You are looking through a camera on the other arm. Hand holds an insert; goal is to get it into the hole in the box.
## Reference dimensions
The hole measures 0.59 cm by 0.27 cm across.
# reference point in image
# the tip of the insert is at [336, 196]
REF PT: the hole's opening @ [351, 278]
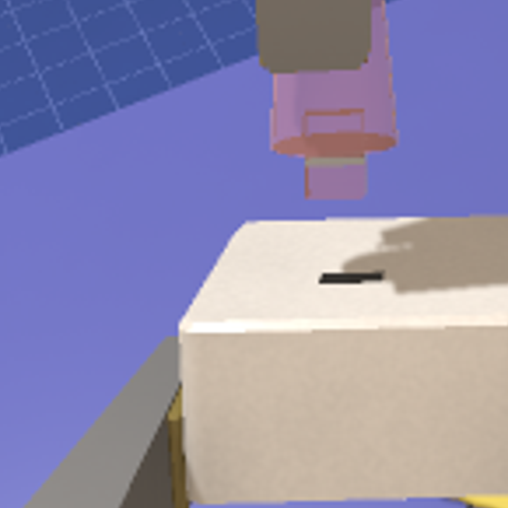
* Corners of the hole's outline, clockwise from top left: [321, 273], [384, 272], [382, 282], [317, 284]
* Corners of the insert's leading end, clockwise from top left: [308, 193], [366, 192], [364, 198], [305, 200]
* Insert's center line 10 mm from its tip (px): [333, 89]
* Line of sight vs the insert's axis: 73.8 deg
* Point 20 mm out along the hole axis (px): [344, 65]
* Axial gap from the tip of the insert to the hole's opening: 8 mm
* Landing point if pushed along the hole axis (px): [339, 276]
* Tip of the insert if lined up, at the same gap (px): [348, 197]
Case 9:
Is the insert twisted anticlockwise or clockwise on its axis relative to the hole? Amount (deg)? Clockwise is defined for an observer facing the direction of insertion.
Can't tell exactly from this view: probably between 11.0 deg clockwise and 17.0 deg anticlockwise. I'd look again from closer, or from another side.
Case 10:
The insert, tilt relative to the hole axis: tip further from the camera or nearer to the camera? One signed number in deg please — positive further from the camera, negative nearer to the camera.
-0.3
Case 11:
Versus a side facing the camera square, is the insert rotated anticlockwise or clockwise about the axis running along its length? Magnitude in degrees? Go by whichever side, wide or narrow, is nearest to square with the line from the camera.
Unclear from this view: probably between 25.0 deg clockwise and 3.0 deg anticlockwise. I'd look again from closer, or from another side.
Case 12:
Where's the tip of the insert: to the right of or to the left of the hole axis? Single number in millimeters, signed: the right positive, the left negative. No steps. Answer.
-1
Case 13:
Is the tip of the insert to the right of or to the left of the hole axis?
Left
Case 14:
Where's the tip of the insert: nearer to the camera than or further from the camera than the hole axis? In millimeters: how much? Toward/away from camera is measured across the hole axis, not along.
Further, 1 mm
